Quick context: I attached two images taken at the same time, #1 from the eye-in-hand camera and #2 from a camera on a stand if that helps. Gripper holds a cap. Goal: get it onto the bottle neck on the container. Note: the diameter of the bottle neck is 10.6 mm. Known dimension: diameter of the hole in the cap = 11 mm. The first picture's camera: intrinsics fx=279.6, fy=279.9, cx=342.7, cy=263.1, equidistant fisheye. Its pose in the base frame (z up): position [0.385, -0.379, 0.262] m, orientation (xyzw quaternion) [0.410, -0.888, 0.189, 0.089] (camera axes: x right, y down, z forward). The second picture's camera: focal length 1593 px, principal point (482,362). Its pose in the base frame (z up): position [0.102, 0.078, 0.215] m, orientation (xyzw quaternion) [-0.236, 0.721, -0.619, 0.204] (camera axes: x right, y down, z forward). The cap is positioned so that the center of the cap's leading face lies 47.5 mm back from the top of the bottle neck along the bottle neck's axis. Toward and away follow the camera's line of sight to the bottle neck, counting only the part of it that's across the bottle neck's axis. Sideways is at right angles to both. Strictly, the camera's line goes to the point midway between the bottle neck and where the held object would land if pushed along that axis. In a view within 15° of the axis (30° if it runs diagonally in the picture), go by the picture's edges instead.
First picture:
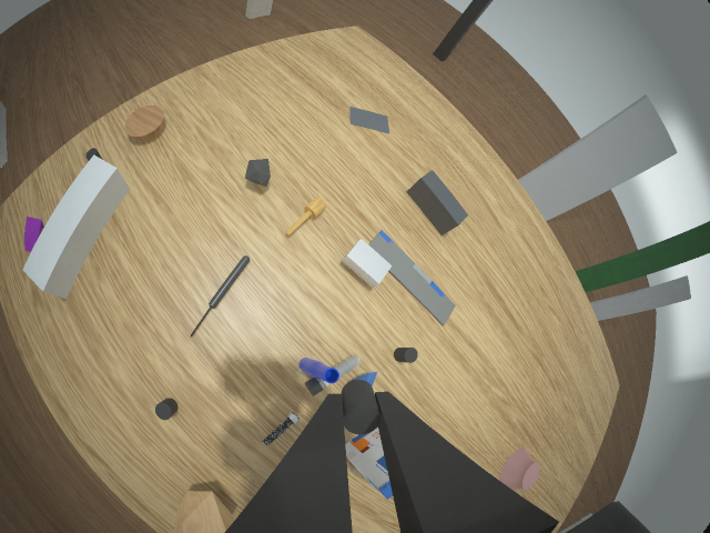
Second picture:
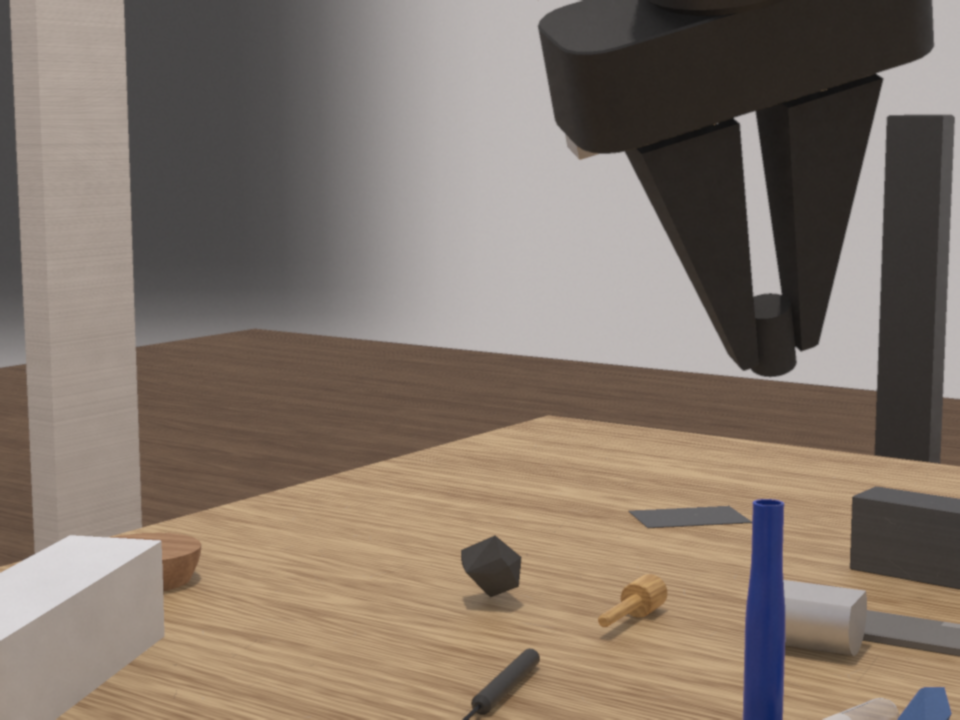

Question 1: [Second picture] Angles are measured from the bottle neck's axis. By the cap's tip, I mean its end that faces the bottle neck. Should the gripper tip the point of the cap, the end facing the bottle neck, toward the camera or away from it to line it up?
Toward the camera
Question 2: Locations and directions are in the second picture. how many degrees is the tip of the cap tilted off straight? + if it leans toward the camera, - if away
-25°
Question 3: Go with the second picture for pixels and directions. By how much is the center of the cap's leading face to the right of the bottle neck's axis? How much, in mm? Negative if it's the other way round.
0
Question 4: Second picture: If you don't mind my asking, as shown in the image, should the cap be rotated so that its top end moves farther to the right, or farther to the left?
Its top end should move 6° farther to the right.
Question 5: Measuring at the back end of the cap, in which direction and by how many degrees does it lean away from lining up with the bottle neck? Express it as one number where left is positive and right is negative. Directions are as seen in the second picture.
+6°
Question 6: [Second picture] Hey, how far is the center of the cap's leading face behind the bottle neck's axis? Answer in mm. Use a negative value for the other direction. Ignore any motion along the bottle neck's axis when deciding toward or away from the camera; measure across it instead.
-3
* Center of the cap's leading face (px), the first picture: (357,392)
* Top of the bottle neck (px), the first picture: (331,375)
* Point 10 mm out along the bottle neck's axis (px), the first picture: (336,377)
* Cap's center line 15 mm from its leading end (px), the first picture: (360,410)
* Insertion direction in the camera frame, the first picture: [-0.31, 0.26, 0.91]
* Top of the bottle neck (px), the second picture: (768,502)
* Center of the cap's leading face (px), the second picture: (773,364)
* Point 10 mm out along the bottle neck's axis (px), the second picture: (769,473)
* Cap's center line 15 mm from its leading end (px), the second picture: (768,326)
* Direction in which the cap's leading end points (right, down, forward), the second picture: [0.19, 0.83, 0.53]
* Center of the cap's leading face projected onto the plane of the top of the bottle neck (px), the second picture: (769,504)
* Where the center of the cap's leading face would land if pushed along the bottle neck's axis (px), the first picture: (330,380)
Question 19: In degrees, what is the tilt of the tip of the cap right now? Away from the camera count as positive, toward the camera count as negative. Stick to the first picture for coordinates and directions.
+5°
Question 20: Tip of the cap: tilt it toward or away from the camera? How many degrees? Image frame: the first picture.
Toward, 5°
